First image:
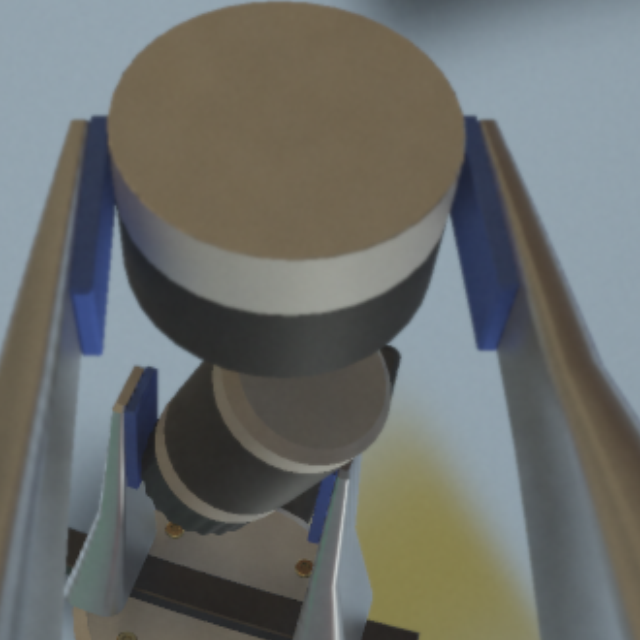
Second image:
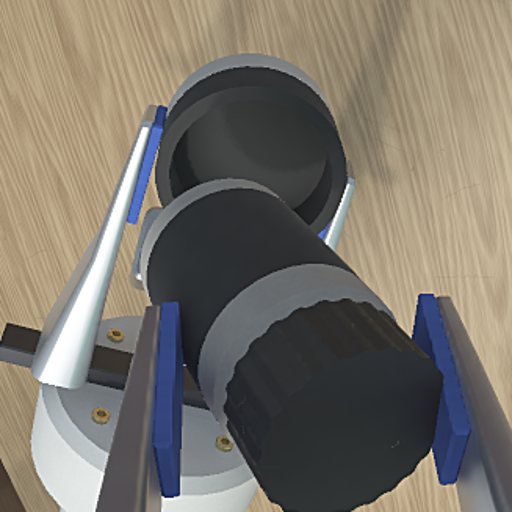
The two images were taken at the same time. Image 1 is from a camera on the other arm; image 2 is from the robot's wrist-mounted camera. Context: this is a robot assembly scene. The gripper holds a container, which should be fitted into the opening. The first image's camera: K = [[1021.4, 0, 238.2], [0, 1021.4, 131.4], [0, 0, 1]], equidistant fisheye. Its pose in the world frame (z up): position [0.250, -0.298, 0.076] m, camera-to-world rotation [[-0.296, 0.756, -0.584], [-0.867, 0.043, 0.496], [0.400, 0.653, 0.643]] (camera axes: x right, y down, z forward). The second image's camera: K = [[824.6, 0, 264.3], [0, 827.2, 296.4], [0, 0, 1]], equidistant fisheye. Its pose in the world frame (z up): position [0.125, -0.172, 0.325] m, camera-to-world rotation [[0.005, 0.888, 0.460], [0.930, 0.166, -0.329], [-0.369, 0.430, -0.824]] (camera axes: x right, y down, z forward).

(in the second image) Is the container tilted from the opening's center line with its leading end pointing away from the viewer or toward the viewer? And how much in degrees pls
1° away

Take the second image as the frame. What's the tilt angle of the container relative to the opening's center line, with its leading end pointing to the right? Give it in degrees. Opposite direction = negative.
-20

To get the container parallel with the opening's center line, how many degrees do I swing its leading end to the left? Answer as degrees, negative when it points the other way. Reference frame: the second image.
-20

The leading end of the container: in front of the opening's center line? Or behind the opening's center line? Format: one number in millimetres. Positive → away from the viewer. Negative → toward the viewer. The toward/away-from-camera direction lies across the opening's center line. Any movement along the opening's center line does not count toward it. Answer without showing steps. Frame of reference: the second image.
-0.6

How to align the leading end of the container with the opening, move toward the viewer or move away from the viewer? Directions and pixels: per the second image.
Away

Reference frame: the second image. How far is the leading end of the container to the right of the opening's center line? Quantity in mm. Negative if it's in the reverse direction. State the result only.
-7.0

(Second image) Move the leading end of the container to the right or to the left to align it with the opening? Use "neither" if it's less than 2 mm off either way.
Right
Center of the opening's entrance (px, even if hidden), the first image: (278, 242)
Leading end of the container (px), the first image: (314, 373)
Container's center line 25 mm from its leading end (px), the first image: (257, 424)
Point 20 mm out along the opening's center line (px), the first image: (272, 324)
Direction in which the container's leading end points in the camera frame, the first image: [0.34, -0.56, -0.76]
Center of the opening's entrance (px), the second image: (251, 177)
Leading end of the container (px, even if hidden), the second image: (216, 250)
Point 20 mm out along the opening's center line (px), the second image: (253, 221)
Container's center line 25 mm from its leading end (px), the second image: (270, 323)
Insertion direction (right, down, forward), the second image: [-0.04, -0.55, 0.84]
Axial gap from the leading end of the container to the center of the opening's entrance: 31.8 mm
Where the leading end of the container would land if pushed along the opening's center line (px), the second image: (218, 175)
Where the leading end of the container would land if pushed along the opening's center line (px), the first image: (331, 251)
